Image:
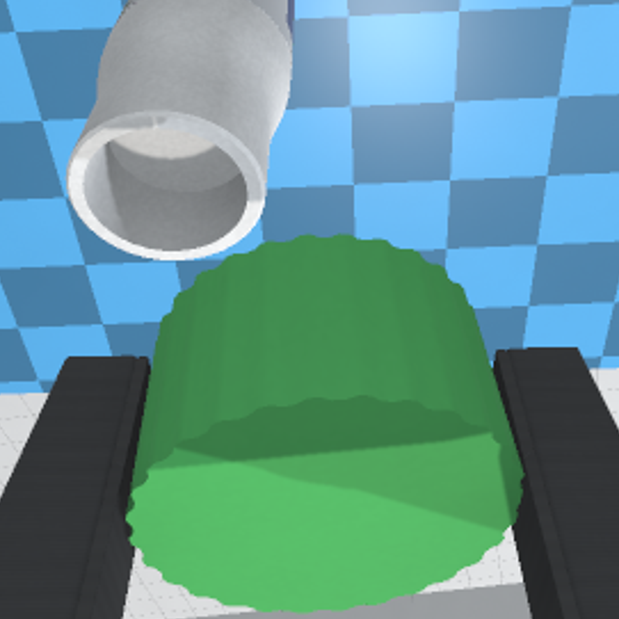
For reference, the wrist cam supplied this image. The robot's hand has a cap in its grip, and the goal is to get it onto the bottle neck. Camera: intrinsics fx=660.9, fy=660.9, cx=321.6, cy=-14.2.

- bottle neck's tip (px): [165, 193]
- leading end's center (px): [318, 349]
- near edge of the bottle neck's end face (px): [170, 117]
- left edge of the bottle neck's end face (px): [68, 183]
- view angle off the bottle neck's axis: 46 degrees
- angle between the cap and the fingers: 4 degrees
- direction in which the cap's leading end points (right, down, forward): [-0.07, -0.45, 0.89]
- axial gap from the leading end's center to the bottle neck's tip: 20.9 mm
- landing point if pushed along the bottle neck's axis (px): [316, 192]
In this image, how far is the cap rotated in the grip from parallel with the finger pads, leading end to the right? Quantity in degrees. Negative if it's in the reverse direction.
-3
